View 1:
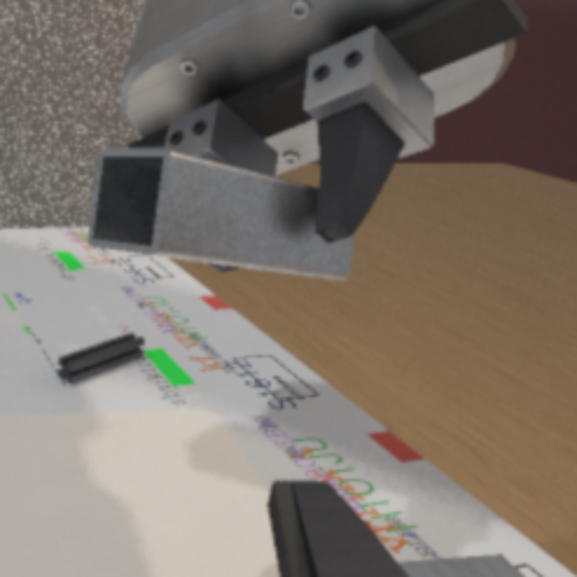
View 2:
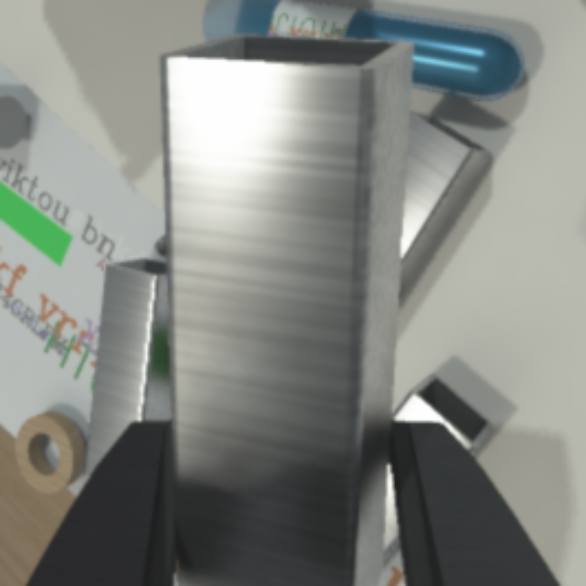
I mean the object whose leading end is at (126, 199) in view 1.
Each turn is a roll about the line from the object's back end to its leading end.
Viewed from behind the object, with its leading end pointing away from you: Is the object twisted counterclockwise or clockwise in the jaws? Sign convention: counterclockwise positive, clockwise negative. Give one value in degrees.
19
